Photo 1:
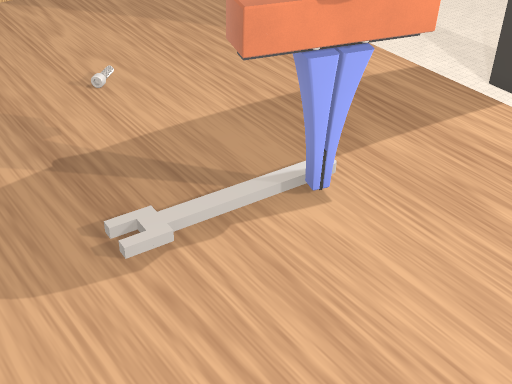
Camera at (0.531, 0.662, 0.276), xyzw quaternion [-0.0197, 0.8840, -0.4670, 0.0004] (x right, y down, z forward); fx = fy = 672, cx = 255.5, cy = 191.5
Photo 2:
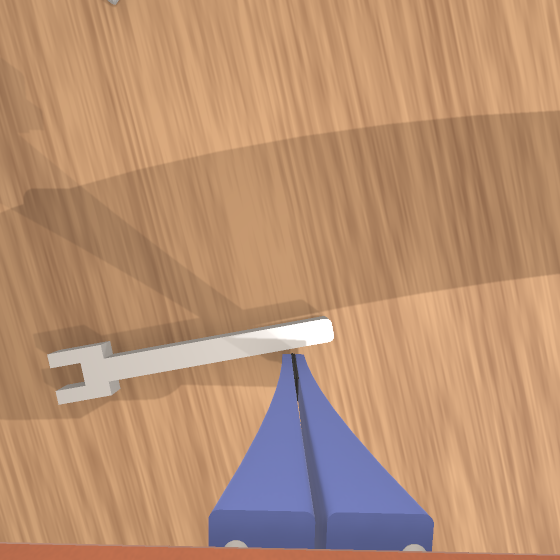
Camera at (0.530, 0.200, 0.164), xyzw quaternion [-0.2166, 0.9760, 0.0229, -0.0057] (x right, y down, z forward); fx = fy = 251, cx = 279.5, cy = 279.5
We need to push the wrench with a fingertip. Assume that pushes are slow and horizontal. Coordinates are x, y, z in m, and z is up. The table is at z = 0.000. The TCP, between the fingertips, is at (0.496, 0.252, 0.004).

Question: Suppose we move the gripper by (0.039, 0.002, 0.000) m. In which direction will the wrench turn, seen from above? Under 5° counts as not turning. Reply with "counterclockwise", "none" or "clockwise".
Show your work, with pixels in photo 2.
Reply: The push goes from (292, 362) to (237, 341).
In photo 2, it goes mostly left.
The center of mass is at (182, 354).
The push's line passes above the center of mass.
Pushing left, above the center of mass, turns it counterclockwise.
Answer: counterclockwise

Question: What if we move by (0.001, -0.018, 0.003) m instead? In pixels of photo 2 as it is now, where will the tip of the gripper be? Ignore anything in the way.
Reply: (303, 339)

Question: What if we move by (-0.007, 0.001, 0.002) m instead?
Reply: (302, 370)

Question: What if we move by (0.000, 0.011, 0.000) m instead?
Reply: (285, 378)
